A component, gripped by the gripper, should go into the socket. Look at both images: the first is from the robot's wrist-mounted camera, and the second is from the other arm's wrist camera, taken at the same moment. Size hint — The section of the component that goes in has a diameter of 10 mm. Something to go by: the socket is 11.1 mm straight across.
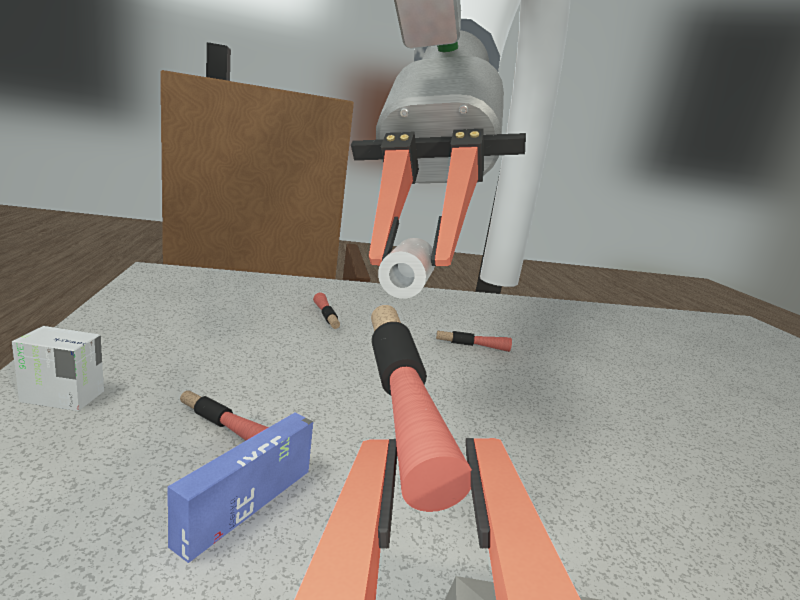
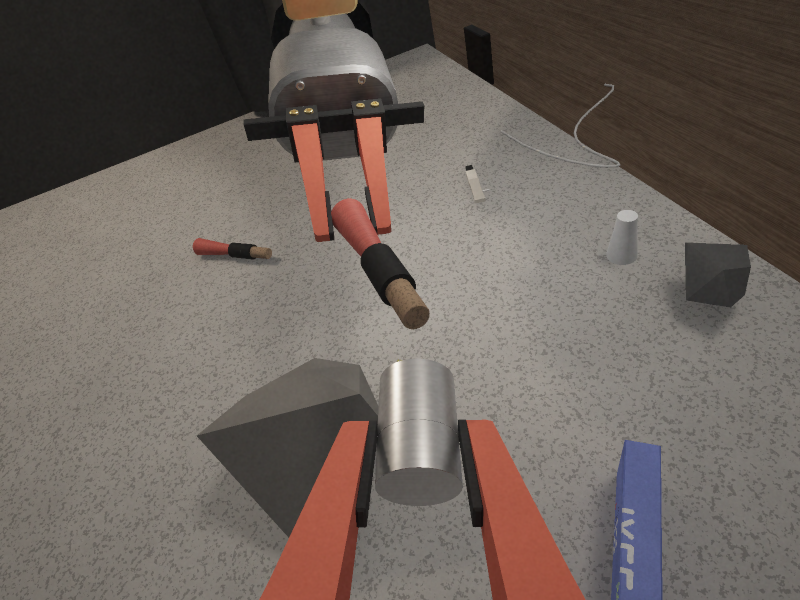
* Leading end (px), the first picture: (384, 316)
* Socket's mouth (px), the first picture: (401, 275)
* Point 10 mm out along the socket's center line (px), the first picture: (396, 281)
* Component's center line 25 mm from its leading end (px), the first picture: (395, 351)
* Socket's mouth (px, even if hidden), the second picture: (416, 381)
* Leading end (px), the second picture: (416, 317)
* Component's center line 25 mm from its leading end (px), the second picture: (391, 279)
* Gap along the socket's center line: 0.031 m
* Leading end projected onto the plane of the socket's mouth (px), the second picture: (418, 396)
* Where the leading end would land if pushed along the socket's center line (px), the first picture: (401, 291)
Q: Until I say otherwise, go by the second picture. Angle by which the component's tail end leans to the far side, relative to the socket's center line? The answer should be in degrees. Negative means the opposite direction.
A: 8
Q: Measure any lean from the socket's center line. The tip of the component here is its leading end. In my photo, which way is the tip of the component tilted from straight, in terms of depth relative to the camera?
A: Toward the camera
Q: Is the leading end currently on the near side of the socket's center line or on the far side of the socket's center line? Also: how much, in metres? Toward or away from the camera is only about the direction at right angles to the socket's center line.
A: 0.007 m to the far side
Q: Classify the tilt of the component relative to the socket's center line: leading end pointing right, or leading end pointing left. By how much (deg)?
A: 22 degrees right
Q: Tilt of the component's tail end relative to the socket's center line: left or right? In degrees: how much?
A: 22 degrees left
